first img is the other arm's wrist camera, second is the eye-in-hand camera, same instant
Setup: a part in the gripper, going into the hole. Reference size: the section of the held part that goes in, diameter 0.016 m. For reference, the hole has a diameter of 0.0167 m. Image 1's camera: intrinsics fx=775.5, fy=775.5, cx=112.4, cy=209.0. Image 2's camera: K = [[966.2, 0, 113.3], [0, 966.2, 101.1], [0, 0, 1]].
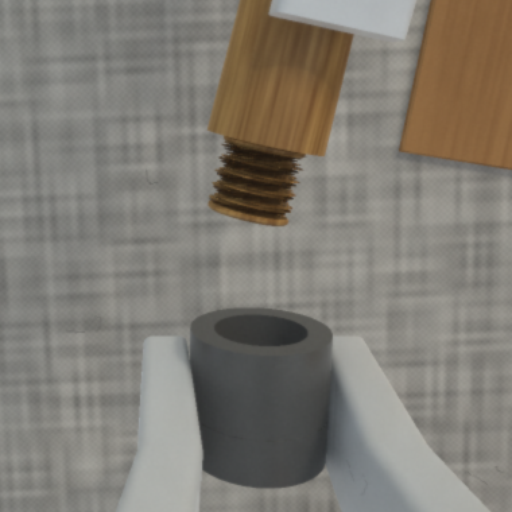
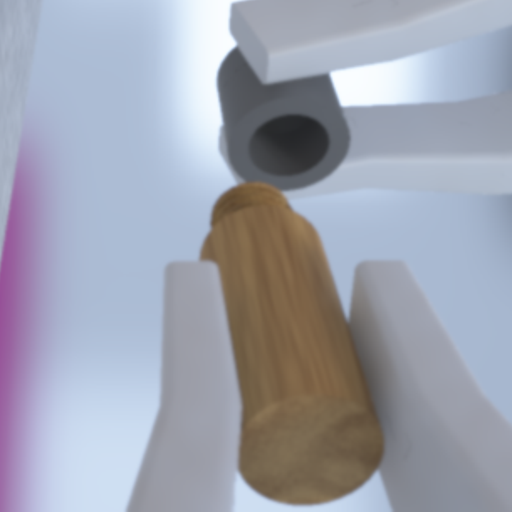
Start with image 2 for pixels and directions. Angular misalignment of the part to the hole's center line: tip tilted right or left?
left
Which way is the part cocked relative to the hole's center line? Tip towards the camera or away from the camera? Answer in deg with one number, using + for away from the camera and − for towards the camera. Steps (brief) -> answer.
If it were straight, the part would be seen about 45° from end-on
It's seen about 33° from end-on
Its rear end leans 45 - 33 = 12° towards the camera, so its tip points away from the camera
So: 12
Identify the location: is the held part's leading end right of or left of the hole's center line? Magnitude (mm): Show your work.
Tip at [250, 215], hole at [288, 146]
Gap along the axis ≈ 18.9 mm
Pushed straight in, it lands at [238, 151]
Its miss has a component of 50.1 px left
Scale that way ≈ 4.92 px/mm
Offset = 50.1 / 4.92 = 10.2 mm
So: left, 10.2 mm
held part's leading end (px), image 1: [247, 215]
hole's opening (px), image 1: [260, 329]
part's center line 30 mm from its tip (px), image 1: [286, 56]
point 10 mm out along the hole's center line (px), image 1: [262, 275]
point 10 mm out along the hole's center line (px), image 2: [297, 178]
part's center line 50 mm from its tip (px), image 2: [297, 401]
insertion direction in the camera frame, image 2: [-0.02, -0.61, 0.80]
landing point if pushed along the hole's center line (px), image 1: [243, 311]
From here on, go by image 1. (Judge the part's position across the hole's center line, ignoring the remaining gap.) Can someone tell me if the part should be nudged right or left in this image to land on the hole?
It should be nudged right.
